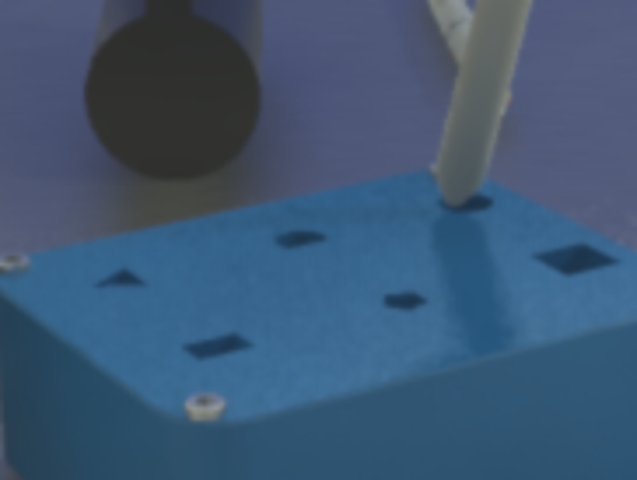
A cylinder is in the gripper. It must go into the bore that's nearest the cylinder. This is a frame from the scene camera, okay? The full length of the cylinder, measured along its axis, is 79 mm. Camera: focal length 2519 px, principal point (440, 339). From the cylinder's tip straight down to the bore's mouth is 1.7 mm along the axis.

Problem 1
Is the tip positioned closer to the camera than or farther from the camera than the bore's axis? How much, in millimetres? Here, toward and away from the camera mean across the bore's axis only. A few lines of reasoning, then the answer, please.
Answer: Tip at (453, 200), bore at (465, 202)
Gap along the axis ≈ 1.7 mm
Pushed straight in, it lands at (453, 209)
Its miss has a component of 6.5 px closer to the camera
Scale that way ≈ 1.95 px/mm
Offset = 6.5 / 1.95 = 3.3 mm
Answer: 3.3 mm closer
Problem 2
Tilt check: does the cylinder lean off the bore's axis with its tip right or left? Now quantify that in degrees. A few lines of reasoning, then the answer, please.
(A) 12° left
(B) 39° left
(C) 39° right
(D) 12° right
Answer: Tip at (453, 200)
30 mm back along its center line: (489, 58)
If it were straight, that would be at (452, 31)
The difference has a component of 37.0 px right
At about 6.02 px/mm, that's 37.0 / 6.02 = 6.1 mm
Its top leans asin(6.1 / 30) = 12° that way, so its tip points left
Answer: A
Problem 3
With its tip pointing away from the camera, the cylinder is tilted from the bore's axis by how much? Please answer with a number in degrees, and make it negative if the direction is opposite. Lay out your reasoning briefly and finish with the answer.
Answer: If it were straight, the cylinder would be seen about 70° from end-on
It's seen about 53° from end-on
Its top leans 70 - 53 = 17° closer to the camera, so its tip points farther from the camera
Answer: 17
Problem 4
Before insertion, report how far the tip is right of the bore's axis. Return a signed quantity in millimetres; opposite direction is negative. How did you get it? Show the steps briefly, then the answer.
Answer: Tip at (453, 200), bore at (465, 202)
Gap along the axis ≈ 1.7 mm
Pushed straight in, it lands at (453, 209)
Its miss has a component of 12.6 px left
Scale that way ≈ 5.77 px/mm
Offset = 12.6 / 5.77 = 2.2 mm
Answer: -2.2
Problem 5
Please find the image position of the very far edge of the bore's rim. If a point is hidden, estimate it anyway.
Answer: (465, 193)
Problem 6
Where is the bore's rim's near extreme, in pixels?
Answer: (466, 212)
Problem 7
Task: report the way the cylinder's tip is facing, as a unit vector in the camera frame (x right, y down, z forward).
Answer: [-0.19, 0.74, 0.64]
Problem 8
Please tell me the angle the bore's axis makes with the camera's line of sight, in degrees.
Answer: 70
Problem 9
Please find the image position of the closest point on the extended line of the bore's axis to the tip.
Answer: (465, 193)
